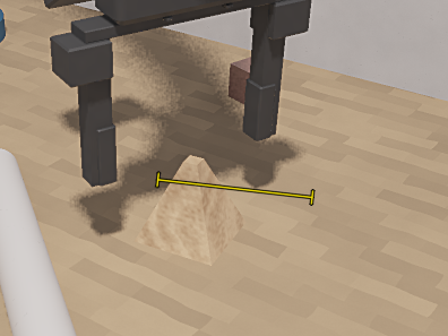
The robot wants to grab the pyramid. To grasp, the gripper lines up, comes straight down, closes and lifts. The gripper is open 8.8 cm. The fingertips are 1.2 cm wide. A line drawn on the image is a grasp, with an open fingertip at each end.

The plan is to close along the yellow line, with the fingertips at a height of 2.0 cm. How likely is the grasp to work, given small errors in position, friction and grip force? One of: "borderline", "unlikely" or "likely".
unlikely
